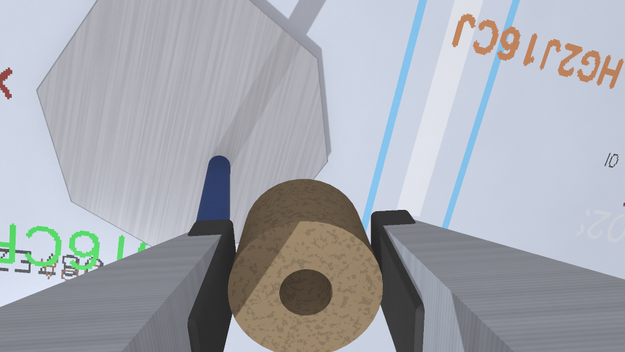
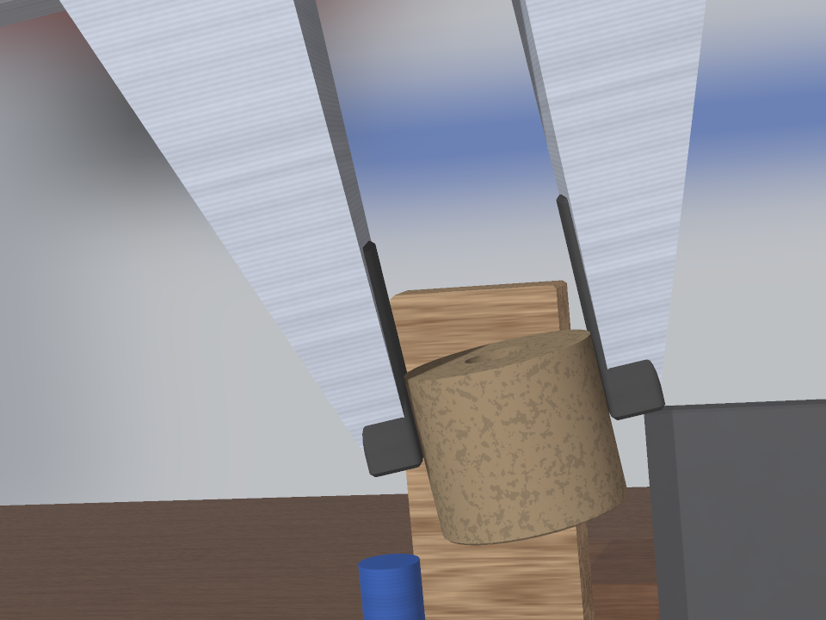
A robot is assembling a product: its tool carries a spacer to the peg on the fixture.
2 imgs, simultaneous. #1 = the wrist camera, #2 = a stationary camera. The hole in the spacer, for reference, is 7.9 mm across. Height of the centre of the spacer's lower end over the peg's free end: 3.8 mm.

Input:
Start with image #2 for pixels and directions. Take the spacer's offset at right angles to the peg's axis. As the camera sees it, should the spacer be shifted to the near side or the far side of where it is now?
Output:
the near side
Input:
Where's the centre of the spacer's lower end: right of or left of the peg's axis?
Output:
right
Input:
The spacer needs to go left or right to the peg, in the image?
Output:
Left
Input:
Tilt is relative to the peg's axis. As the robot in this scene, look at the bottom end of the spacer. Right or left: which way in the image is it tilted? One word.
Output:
right
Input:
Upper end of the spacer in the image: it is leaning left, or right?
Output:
left
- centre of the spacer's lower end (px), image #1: (303, 234)
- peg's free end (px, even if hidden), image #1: (210, 245)
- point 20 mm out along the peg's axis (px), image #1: (204, 303)
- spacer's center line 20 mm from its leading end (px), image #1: (306, 292)
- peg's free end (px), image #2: (388, 561)
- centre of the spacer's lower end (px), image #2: (535, 514)
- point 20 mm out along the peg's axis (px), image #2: (373, 398)
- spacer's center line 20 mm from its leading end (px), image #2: (497, 355)
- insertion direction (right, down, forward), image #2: [0.09, 0.99, 0.10]
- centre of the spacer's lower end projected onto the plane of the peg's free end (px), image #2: (538, 545)
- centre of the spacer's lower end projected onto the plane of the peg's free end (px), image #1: (300, 226)
